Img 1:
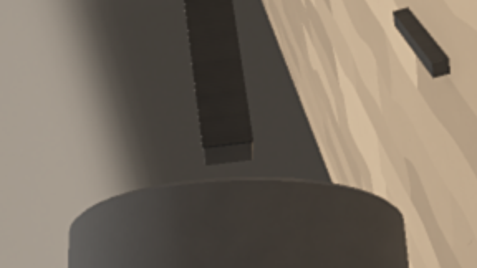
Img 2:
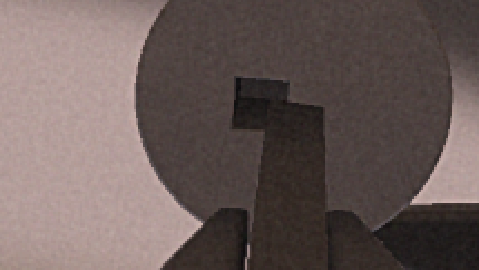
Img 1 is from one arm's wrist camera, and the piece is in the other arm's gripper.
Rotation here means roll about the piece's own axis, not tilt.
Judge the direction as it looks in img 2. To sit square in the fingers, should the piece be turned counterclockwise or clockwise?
counterclockwise

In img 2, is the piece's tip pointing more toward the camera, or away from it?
away

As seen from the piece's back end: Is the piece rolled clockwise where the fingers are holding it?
yes

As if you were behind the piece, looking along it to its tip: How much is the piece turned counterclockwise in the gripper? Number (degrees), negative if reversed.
-6.7

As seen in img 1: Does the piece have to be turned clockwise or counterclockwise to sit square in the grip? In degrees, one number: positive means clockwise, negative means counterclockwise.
6.7
